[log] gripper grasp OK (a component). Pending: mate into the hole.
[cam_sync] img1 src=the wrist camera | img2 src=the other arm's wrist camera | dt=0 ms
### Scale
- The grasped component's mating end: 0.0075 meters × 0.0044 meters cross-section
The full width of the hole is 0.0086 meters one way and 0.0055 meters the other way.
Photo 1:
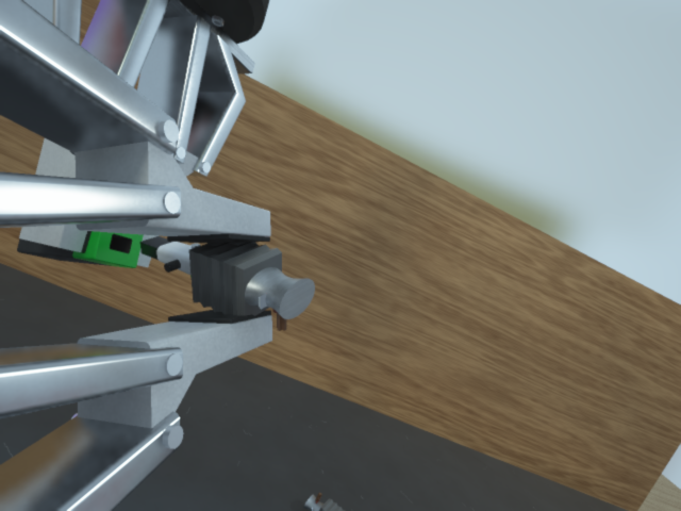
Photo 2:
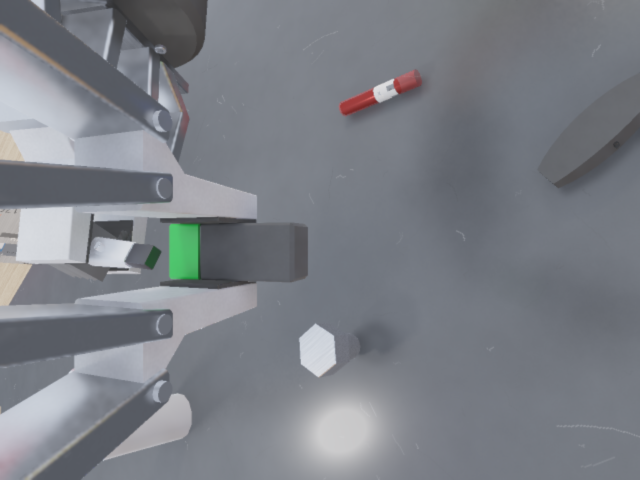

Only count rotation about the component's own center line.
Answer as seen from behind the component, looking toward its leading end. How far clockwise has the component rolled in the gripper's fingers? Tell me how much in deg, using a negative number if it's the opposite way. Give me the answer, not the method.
-18

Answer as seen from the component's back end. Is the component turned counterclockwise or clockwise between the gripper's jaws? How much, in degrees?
counterclockwise, 18°

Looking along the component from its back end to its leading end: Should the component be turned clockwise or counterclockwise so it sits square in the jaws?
clockwise

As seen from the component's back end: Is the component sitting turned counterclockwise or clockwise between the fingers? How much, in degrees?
counterclockwise, 18°
